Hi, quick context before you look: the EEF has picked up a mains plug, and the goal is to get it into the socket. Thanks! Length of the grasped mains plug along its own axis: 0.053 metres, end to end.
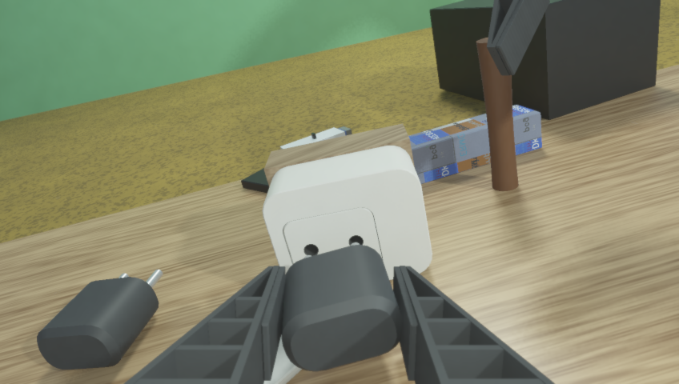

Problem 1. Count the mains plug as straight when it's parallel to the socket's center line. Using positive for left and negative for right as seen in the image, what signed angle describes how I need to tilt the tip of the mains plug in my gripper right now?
-5°
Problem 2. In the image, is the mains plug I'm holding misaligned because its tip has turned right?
No
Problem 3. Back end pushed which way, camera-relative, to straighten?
Away from the camera.
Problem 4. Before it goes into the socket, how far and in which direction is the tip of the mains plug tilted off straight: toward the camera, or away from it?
3° away from the camera
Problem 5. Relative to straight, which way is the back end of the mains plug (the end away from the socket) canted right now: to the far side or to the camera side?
Camera side
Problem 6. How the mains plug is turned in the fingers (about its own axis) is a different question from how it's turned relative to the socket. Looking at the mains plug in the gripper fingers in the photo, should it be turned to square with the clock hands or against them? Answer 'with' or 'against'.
with
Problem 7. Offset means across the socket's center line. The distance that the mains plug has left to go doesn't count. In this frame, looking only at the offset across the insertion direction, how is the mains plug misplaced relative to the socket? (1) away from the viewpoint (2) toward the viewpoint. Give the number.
2
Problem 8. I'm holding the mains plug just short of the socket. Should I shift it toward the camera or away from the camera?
I should shift it away from the camera.
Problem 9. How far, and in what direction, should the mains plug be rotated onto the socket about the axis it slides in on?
2 degrees clockwise
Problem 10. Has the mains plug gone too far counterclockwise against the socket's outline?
Yes
